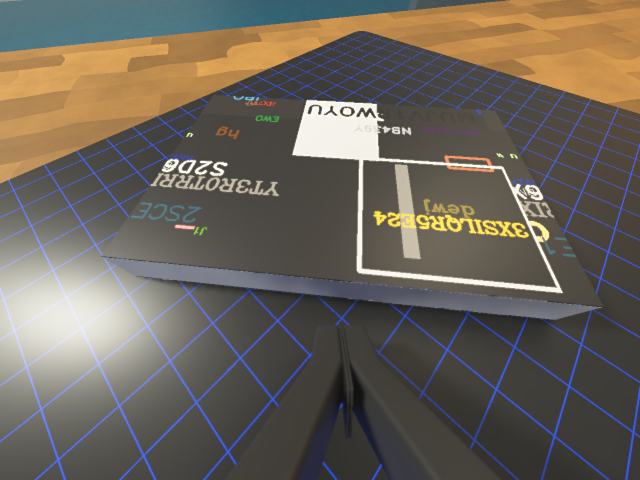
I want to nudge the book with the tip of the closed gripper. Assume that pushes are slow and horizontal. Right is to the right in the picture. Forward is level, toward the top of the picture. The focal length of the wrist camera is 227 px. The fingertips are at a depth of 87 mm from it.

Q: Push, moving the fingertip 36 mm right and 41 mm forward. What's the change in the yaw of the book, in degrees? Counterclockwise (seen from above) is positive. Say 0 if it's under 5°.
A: 15
